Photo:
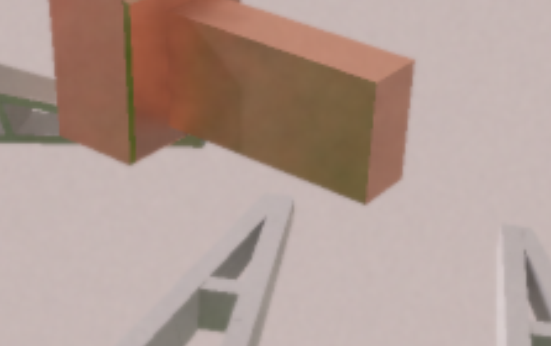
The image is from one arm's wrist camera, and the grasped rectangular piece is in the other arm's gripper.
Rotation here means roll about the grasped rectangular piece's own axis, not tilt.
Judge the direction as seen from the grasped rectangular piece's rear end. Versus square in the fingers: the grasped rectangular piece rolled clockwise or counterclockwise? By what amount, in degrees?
Counterclockwise, 18.3°

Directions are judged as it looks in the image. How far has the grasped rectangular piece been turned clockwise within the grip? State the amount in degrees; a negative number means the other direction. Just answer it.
18.3
